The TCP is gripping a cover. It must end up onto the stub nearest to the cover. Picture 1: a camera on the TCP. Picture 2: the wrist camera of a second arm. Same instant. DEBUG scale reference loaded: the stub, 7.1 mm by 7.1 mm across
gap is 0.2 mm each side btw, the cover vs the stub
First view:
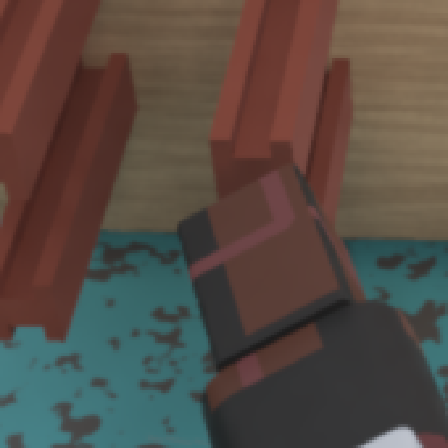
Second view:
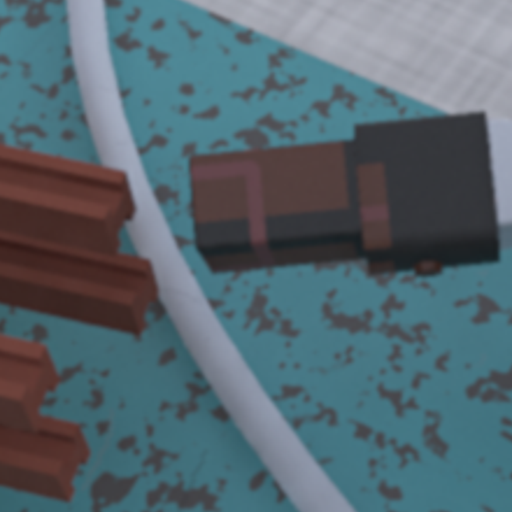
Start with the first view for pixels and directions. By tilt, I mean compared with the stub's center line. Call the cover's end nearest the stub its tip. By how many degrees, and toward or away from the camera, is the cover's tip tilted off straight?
8.8 degrees, away from the camera.

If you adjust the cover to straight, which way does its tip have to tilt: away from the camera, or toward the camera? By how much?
Toward the camera, 8.8 degrees

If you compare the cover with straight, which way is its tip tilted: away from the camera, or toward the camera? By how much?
Away from the camera, 8.8 degrees

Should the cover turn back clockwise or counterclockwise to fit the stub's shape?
clockwise

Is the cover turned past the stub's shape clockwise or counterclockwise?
counterclockwise

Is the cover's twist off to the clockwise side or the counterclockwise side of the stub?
counterclockwise

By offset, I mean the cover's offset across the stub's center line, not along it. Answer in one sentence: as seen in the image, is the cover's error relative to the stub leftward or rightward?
Its error is rightward.

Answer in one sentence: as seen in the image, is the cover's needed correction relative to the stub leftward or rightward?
Its needed correction is leftward.

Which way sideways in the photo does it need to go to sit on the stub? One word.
left

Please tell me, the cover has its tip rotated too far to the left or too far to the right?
Too far to the left.

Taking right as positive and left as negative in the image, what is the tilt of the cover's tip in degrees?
-17.8°
